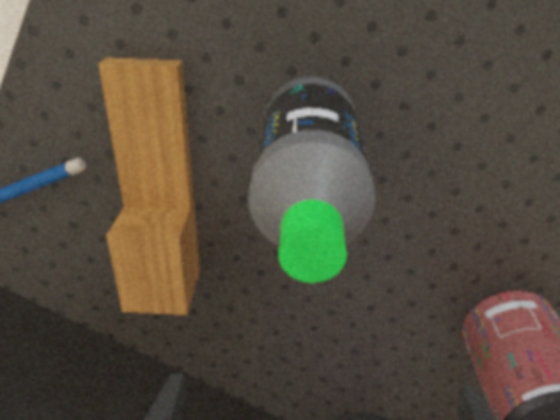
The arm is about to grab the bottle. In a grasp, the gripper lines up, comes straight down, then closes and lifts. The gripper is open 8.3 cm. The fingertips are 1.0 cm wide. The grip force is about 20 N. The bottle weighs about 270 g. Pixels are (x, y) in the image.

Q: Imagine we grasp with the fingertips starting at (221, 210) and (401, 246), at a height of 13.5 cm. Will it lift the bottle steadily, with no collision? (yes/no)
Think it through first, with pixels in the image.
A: Way in: clear.
The fingers overlap it by 2.0 cm from their tips.
Width at the pads: 2.7 cm
Once gripped, the pads press on it head-on.
Weight: about 270 g
Center of mass: (310, 164), 0.1 cm horizontally from the middle of where it's gripped
The pads can hold that.
Answer: yes
